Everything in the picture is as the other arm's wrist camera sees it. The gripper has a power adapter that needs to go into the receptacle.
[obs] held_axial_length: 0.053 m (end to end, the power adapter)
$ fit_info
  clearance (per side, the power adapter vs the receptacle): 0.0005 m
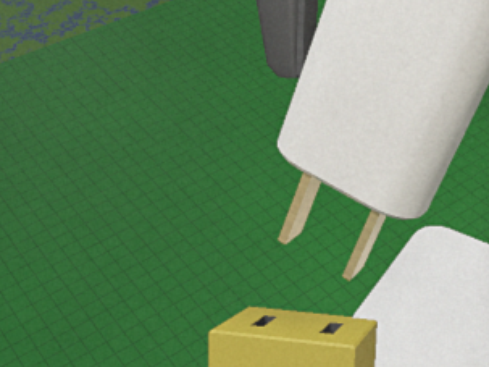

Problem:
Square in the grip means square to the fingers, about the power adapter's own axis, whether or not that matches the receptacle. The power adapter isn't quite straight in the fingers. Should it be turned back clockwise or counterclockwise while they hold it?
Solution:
It should be turned back clockwise, 6 degrees.
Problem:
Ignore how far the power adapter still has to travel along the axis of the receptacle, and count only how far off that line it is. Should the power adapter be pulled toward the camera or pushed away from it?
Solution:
pushed
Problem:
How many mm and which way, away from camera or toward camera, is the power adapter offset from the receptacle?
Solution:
2.8 mm toward the camera.
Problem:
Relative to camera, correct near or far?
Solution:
Far
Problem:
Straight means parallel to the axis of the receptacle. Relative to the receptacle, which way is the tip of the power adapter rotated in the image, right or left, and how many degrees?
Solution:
Left, 18 degrees
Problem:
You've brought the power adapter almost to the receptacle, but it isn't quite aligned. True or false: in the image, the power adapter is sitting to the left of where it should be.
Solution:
False
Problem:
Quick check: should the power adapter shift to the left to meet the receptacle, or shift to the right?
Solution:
It should shift to the left.
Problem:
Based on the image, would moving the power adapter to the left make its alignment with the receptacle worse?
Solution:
No
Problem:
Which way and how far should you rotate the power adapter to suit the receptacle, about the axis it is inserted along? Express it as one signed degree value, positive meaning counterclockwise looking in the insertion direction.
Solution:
+4°
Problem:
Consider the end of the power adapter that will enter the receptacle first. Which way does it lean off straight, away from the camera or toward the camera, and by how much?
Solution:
Away from the camera, 21°
